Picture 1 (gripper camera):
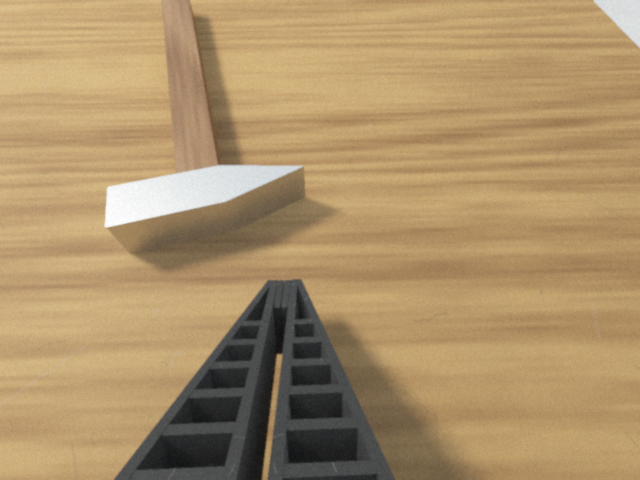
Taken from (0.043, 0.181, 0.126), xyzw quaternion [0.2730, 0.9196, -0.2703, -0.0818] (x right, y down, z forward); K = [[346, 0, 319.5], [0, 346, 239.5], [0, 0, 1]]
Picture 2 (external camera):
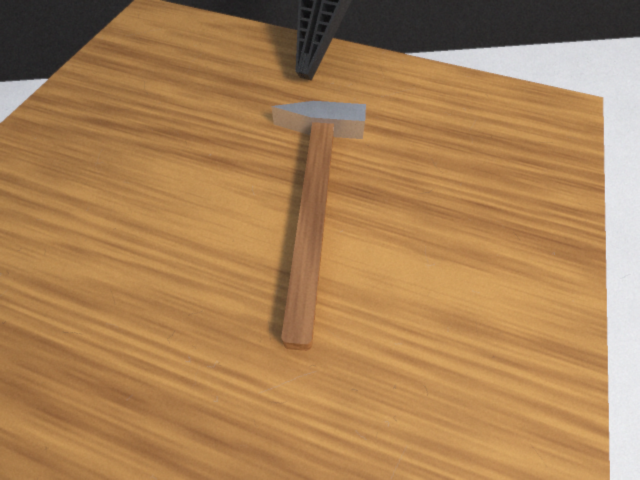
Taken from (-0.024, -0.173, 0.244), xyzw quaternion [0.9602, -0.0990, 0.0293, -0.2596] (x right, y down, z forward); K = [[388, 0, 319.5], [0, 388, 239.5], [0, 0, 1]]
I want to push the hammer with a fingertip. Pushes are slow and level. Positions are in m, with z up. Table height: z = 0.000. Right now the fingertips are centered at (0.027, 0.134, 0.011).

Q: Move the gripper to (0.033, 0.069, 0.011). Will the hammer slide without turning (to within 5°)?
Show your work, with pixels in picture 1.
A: The push goes from (285, 301) to (197, 190).
In picture 1, it goes mostly up.
The center of mass is at (195, 182).
The push's line passes through the center of mass.
Pushing up, through the center of mass, slides it with almost no turn.
Answer: Yes.
